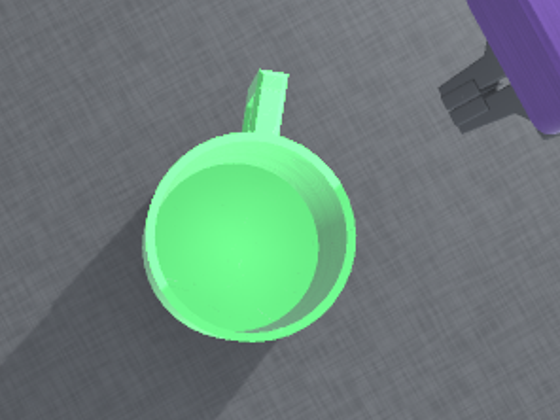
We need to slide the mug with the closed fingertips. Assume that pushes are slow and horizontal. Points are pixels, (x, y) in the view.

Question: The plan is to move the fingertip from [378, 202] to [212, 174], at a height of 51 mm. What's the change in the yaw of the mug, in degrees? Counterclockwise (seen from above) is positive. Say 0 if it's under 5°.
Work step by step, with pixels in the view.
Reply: In the view, it goes mostly left.
The center of mass is at [242, 229]. Projected to the push's height, it's at [246, 226].
The push's line passes above the center of mass.
Pushing left, above the center of mass, turns it counterclockwise.
Answer: 37
